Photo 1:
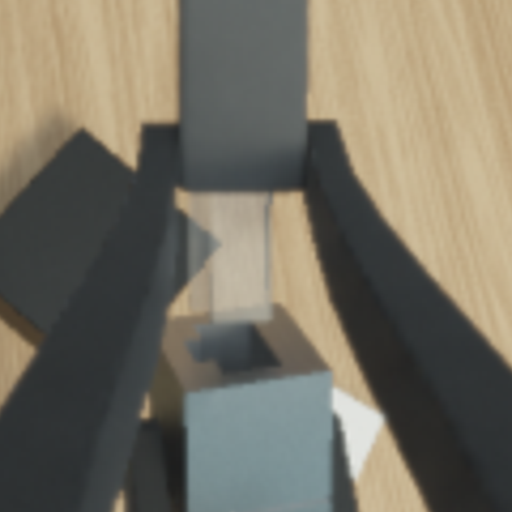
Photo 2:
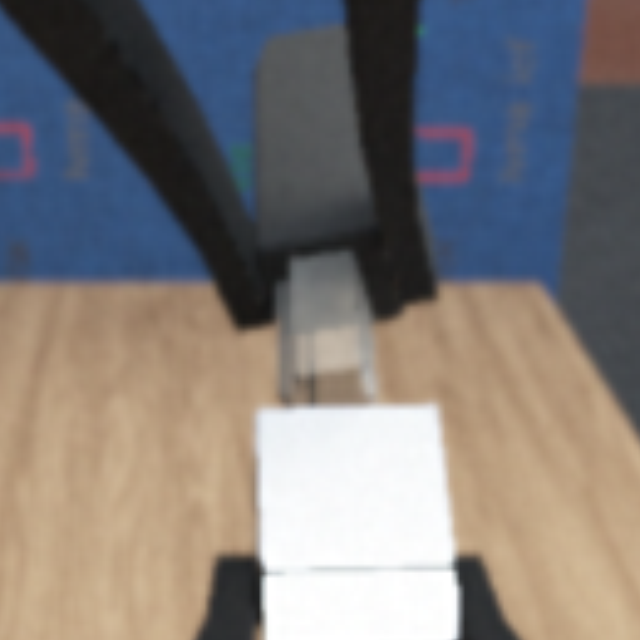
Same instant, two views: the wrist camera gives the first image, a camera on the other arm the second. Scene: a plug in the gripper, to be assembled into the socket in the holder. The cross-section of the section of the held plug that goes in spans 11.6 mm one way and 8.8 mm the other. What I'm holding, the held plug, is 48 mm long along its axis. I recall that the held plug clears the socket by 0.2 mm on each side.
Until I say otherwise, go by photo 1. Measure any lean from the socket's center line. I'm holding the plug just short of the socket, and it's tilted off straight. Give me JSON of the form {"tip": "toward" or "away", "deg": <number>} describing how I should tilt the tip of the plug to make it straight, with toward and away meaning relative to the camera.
{"tip": "away", "deg": 6.5}
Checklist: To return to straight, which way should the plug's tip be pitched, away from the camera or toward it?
The tip should be pitched 6.5° away from the camera.
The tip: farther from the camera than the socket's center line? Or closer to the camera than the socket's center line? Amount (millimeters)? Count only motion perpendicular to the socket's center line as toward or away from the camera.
closer, 0.1 mm
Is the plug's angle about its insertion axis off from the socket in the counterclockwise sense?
No.
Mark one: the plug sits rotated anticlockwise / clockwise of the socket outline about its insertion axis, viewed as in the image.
clockwise
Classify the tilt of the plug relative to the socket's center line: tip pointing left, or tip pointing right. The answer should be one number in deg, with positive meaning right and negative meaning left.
-0.3
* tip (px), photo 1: [238, 303]
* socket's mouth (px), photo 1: [236, 344]
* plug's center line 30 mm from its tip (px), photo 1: [240, 43]
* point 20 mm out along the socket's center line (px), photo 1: [237, 182]
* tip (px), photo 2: [336, 403]
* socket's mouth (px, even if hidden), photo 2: [338, 450]
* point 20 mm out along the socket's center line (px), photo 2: [326, 280]
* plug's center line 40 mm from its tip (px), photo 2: [324, 117]
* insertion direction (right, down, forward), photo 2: [0.05, 0.89, -0.45]
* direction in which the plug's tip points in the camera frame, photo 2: [0.02, 0.84, -0.54]
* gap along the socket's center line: 5.2 mm
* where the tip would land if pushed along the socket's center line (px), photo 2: [340, 449]
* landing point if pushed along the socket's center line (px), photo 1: [238, 345]
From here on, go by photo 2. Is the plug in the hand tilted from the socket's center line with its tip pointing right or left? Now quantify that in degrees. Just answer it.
left, 1.5°
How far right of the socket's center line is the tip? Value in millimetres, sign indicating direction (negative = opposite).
0.2
